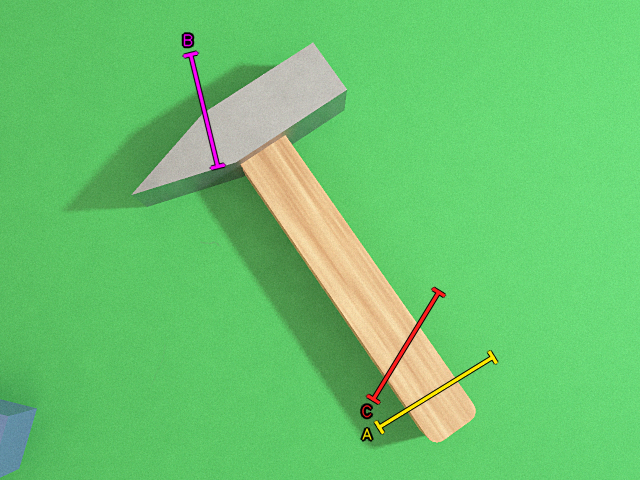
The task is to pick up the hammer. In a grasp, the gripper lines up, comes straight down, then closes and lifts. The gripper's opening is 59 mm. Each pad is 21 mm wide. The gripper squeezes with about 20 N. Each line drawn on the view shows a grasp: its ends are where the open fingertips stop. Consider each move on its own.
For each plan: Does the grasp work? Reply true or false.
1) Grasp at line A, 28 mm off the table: false
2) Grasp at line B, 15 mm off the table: false
